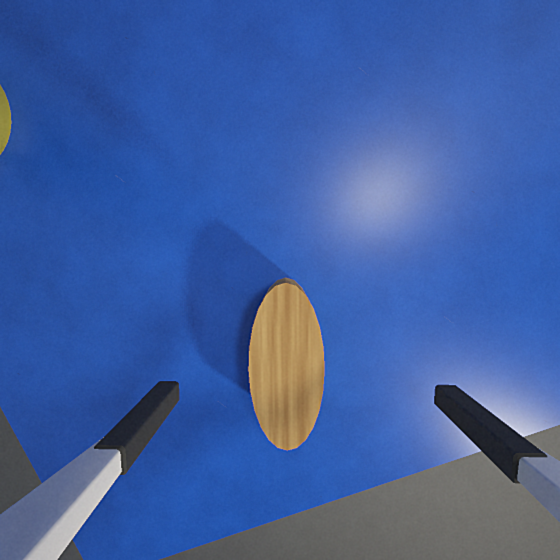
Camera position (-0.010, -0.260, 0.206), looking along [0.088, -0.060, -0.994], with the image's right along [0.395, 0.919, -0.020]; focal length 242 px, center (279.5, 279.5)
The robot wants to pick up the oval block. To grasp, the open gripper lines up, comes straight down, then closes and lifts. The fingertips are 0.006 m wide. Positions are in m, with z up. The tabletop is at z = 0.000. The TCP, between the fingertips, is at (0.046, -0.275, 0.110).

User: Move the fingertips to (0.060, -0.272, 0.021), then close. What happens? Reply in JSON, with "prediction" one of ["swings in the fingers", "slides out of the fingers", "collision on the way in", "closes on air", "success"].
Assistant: {"prediction": "success"}

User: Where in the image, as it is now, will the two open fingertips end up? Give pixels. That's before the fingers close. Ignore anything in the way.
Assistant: (238, 341) and (372, 343)

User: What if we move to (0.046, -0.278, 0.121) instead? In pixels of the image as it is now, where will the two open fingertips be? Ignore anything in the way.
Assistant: (160, 409) and (442, 414)

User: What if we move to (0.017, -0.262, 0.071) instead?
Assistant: (206, 299) and (394, 300)
